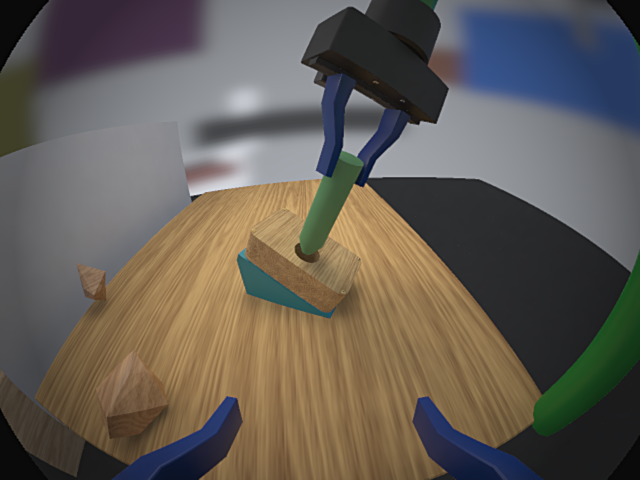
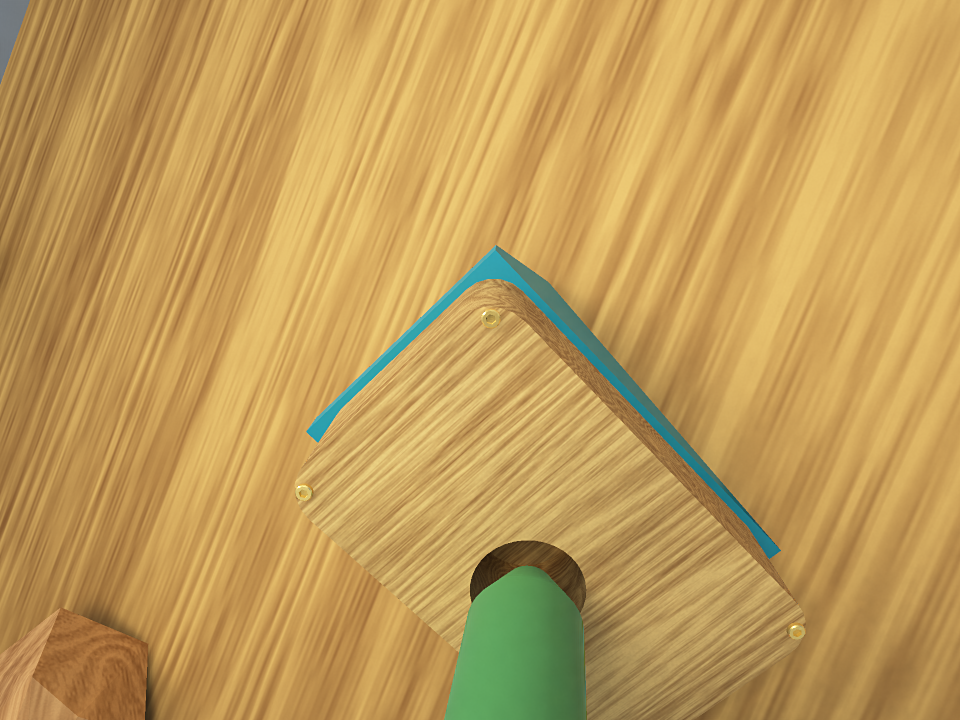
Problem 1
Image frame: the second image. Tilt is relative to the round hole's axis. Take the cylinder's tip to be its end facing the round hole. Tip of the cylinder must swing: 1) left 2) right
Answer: 1
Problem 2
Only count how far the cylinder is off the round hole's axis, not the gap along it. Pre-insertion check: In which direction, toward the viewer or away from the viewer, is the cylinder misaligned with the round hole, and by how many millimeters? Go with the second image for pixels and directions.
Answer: Toward the viewer, 1.8 mm
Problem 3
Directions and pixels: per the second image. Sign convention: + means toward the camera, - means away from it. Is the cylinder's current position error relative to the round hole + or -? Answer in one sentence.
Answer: The error is +.
